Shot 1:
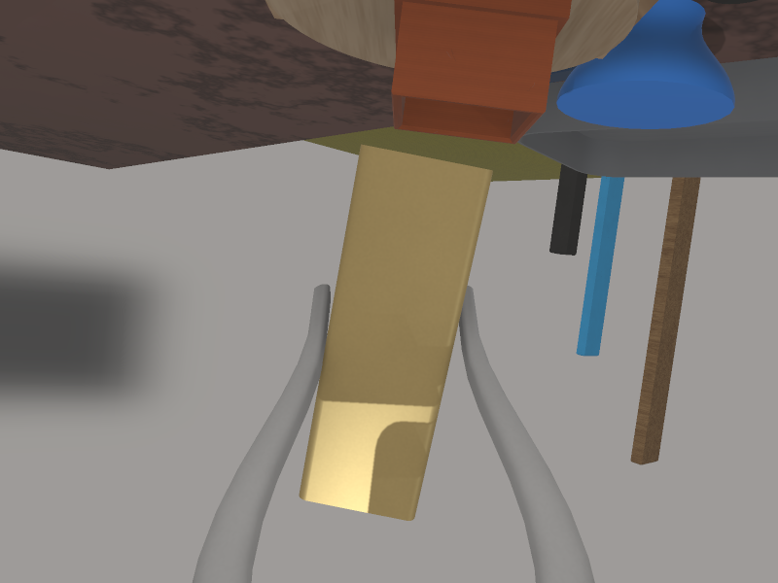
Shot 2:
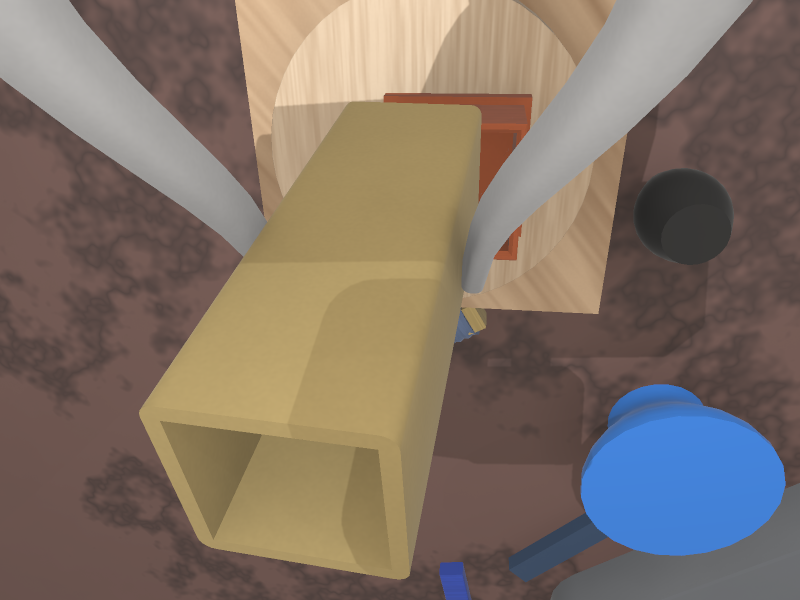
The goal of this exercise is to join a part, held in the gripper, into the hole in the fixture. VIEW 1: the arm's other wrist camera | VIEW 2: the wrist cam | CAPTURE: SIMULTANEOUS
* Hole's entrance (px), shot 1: (460, 122)
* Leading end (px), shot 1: (426, 157)
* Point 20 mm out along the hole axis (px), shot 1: (450, 198)
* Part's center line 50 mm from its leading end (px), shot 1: (387, 350)
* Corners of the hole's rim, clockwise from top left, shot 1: (401, 97), (533, 114), (509, 141), (401, 128)
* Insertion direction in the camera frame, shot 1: [0.13, -0.99, -0.05]
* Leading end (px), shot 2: (414, 167)
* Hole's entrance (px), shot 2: (450, 194)
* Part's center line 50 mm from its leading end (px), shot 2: (360, 304)
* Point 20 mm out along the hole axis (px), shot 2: (444, 224)
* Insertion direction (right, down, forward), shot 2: [0.13, -0.49, 0.86]
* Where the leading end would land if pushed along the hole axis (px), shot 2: (419, 152)
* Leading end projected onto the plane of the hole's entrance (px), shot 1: (432, 107)
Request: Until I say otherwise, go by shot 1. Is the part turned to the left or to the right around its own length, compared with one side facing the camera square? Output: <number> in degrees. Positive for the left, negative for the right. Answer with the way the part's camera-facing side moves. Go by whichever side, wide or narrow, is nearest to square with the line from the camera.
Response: 0
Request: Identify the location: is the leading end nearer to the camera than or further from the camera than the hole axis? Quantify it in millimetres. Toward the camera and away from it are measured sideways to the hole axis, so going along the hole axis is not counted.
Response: Nearer, 11 mm
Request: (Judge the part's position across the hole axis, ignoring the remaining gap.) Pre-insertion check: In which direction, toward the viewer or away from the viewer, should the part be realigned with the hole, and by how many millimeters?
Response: Away from the viewer, 11 mm
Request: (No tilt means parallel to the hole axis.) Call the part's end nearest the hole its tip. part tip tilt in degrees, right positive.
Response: 4
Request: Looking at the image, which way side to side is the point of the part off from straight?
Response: Right
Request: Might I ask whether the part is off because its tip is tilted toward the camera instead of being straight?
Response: Yes
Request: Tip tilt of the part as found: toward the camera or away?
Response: As found, the tip is tilted 10° toward the camera.
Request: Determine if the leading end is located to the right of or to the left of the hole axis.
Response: Left
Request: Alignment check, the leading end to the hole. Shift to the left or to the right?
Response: Right
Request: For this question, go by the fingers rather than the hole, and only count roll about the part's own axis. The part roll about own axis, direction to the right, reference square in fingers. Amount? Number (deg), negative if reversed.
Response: -3
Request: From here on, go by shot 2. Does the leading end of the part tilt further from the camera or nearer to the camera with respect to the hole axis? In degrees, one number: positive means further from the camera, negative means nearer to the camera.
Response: -11
